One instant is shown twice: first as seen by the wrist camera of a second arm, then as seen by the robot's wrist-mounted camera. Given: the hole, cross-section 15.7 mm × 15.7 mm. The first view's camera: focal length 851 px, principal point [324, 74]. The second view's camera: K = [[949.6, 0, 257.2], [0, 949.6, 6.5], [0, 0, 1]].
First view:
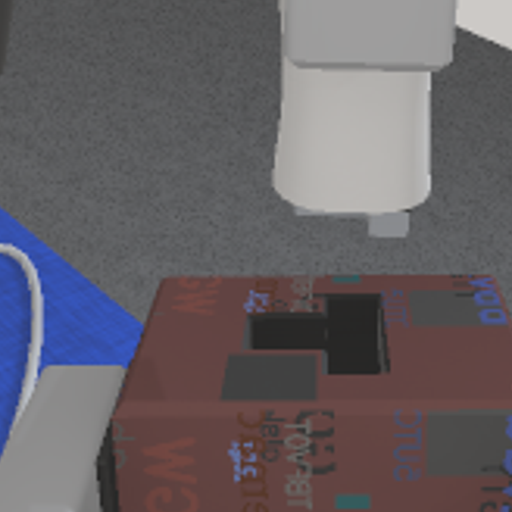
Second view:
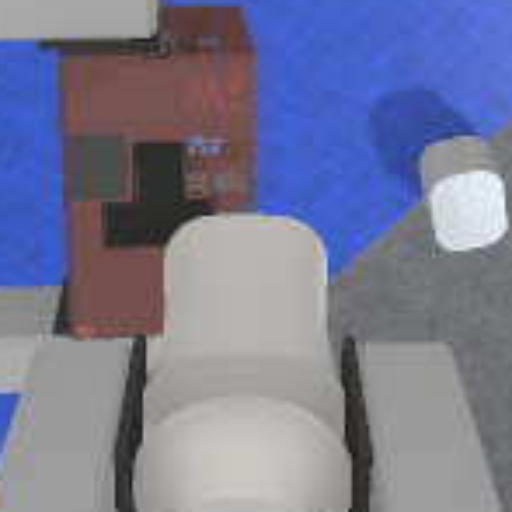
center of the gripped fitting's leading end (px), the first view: [348, 207]
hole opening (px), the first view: [314, 330]
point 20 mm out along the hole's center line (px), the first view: [312, 173]
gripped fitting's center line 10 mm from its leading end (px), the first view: [352, 137]
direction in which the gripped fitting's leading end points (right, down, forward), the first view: [-0.03, 0.92, 0.38]
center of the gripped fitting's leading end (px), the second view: [245, 255]
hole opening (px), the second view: [159, 194]
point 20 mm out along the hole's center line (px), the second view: [162, 268]
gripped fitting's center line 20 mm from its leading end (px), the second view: [244, 350]
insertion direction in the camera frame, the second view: [-0.11, -0.27, 0.96]
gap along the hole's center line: 11 mm
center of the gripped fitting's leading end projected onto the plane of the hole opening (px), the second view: [238, 218]
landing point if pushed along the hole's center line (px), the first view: [348, 280]
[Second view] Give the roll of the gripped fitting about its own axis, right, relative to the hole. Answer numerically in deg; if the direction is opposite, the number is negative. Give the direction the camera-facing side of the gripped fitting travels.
0
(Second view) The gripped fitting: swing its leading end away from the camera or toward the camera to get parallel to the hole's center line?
away
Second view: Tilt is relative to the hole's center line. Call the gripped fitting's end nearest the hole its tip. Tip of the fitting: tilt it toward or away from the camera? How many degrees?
Away, 2°
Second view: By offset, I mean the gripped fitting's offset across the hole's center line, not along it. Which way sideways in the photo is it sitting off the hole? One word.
right
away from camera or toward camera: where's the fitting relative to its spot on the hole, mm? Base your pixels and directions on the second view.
away from camera, 5 mm
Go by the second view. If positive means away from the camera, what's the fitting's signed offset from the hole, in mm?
+5 mm
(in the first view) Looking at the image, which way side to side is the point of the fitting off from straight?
Left
